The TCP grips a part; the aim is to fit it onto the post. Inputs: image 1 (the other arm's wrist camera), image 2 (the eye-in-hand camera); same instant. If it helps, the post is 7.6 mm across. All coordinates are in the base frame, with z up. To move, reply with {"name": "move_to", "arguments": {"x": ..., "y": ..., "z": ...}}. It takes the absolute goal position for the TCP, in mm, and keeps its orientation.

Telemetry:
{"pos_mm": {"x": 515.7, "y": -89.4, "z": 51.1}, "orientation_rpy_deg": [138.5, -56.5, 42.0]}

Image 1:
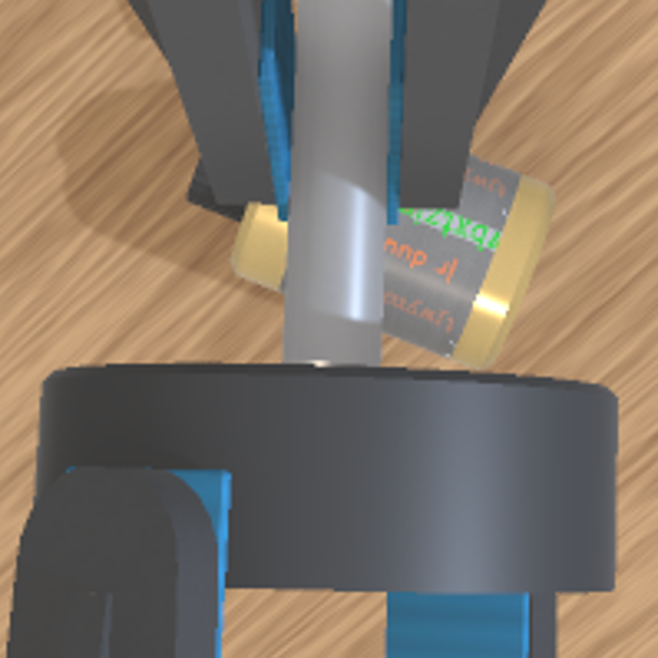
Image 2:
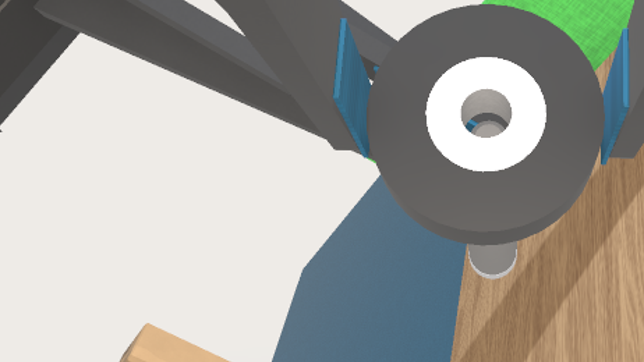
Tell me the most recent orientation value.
[138.5, -56.5, 42.0]
